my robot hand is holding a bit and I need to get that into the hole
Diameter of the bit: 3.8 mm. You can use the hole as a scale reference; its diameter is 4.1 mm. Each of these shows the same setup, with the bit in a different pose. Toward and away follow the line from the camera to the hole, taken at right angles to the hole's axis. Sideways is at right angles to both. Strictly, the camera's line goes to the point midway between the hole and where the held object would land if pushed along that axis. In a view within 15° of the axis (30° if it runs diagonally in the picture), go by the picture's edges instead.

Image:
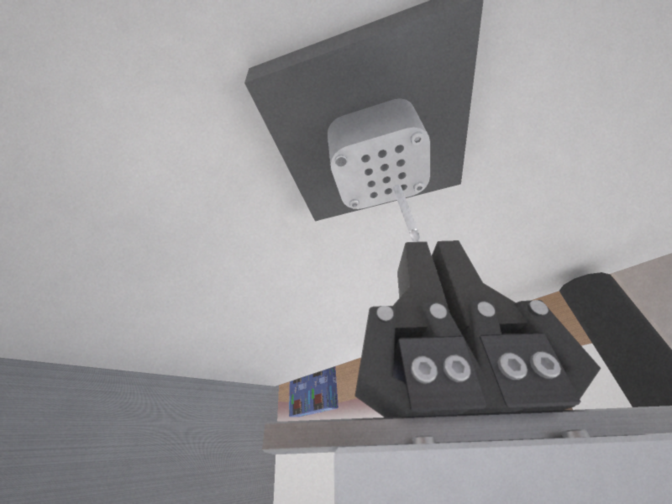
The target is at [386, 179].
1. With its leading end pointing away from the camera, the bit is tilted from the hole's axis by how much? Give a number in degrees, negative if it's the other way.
-5
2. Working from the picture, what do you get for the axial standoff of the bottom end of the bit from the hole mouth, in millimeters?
6 mm

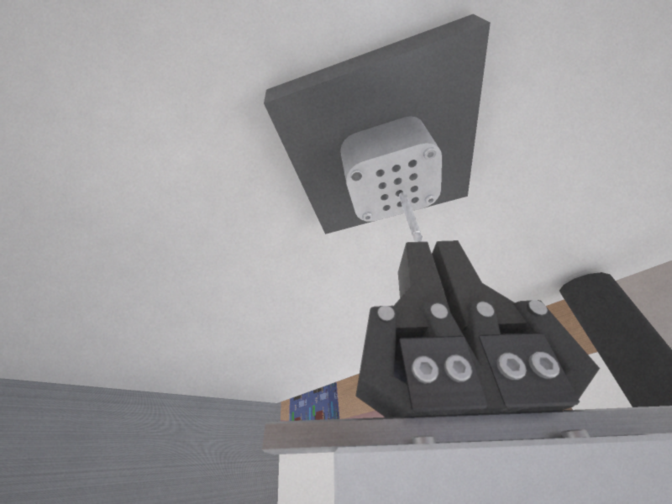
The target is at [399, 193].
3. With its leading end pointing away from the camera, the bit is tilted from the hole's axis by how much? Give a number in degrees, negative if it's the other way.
2
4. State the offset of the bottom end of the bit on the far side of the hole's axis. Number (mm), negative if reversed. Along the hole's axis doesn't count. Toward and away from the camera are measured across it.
-1
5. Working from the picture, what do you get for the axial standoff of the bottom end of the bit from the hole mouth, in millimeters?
3 mm

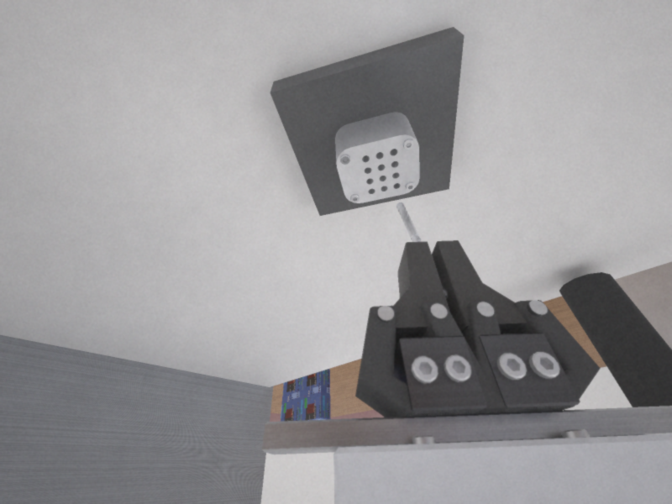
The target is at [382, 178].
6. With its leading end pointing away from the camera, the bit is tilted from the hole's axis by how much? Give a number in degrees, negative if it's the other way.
9
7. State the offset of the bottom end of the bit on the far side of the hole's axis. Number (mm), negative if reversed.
-1
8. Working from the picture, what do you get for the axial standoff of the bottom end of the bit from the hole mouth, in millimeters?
27 mm

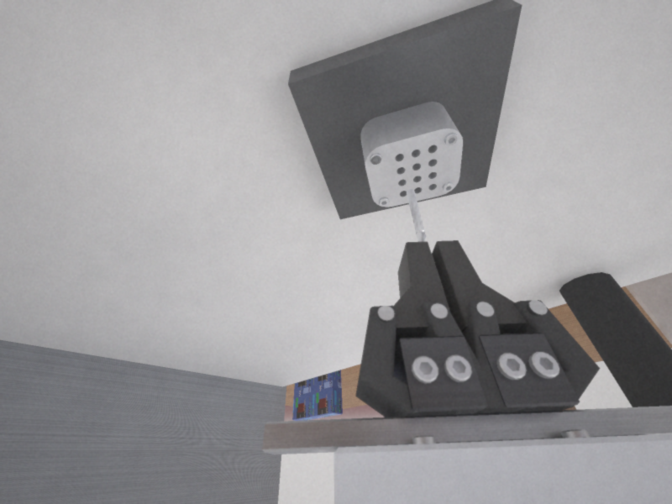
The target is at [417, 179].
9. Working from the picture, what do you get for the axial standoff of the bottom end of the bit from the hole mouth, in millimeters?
9 mm

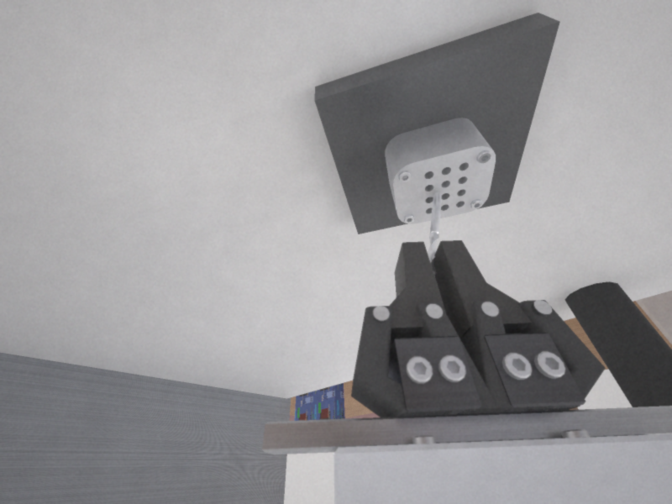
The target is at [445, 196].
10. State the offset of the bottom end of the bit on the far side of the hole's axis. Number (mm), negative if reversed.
-4
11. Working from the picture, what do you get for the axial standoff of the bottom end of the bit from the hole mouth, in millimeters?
1 mm

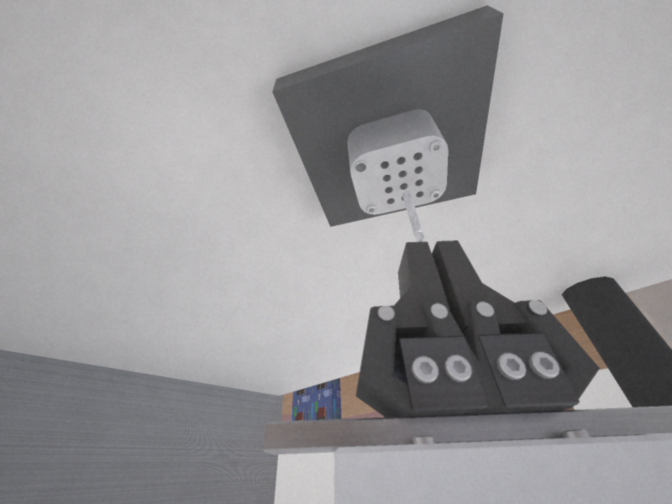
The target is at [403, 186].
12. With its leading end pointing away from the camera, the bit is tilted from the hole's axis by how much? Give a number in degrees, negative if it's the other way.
0
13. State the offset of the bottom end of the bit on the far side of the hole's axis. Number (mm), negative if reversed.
0
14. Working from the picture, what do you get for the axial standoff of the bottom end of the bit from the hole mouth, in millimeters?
5 mm

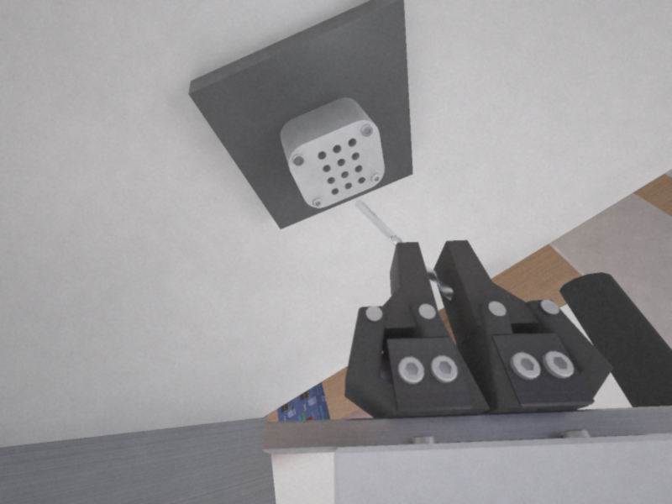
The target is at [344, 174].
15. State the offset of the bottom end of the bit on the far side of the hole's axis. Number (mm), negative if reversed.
4
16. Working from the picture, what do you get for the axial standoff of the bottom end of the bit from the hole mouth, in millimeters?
17 mm

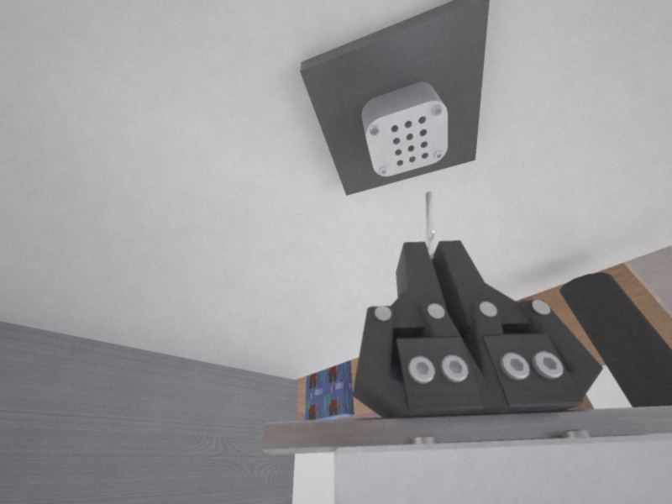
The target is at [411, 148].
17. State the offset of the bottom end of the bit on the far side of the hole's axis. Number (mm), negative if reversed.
-1
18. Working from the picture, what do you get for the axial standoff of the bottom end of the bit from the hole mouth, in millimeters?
43 mm
